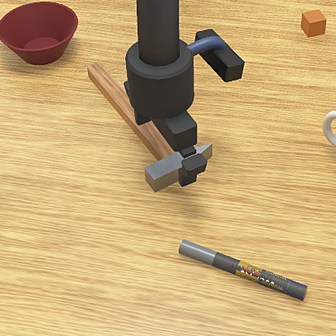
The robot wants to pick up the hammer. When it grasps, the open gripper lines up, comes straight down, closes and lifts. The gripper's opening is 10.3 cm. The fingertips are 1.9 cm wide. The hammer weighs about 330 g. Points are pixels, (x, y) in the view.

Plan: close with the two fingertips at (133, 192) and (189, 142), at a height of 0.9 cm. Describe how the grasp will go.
It's held firmly, and lifts cleanly.
